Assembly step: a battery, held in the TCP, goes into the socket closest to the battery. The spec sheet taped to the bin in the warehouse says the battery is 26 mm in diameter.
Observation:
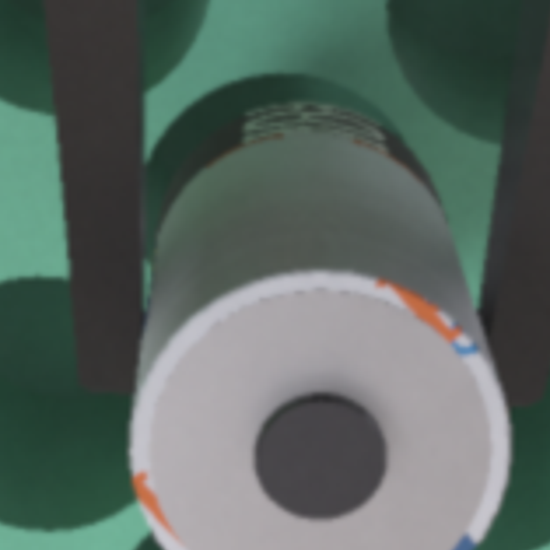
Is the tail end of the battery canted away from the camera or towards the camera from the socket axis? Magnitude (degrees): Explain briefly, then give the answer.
If it were straight, the battery would be seen about 19° from end-on
It's seen about 17° from end-on
Its tail end leans 19 - 17 = 2° towards the camera, so its tip points away from the camera
Final answer: 2° towards
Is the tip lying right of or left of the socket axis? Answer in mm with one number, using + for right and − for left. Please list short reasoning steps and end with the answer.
Tip at (301, 244), socket at (280, 212)
Gap along the axis ≈ 8.9 mm
Pushed straight in, it lands at (298, 213)
Its miss has a component of 18.1 px right
Scale that way ≈ 10.75 px/mm
Offset = 18.1 / 10.75 = 1.7 mm
Final answer: 1.7
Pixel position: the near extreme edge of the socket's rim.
(271, 73)
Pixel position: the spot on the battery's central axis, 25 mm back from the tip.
(309, 334)
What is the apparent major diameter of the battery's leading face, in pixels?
290
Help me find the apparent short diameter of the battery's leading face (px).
276
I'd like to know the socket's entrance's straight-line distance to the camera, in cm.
20.9 cm
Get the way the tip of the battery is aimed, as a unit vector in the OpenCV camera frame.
[0.03, -0.32, 0.95]
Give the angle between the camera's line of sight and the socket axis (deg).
18
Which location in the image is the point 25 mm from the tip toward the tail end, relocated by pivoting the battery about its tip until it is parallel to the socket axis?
(308, 345)
